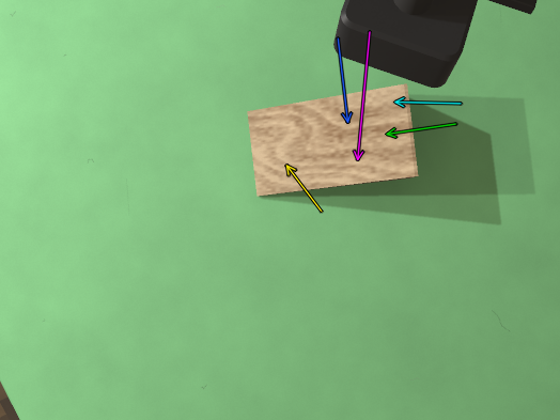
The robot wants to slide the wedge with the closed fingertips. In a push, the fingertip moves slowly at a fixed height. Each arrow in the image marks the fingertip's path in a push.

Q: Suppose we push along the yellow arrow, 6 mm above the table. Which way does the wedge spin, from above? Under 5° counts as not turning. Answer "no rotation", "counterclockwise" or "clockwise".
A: clockwise
